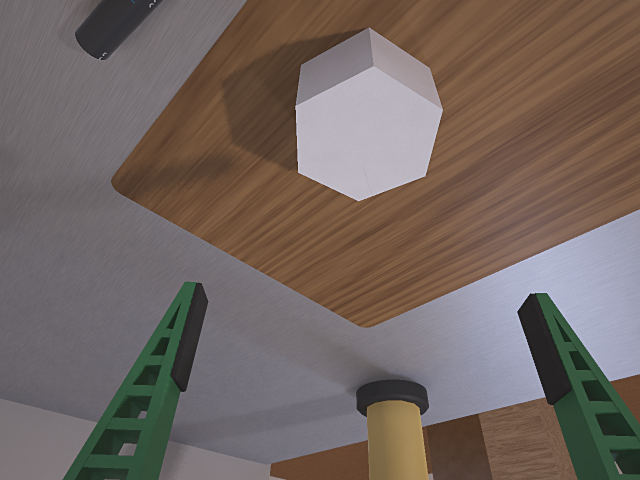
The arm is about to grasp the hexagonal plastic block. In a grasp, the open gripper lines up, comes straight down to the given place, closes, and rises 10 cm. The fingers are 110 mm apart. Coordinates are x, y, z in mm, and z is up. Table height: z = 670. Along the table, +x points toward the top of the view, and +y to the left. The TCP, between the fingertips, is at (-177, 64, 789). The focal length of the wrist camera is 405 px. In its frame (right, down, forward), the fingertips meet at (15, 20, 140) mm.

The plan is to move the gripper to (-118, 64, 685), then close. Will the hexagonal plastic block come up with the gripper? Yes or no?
No
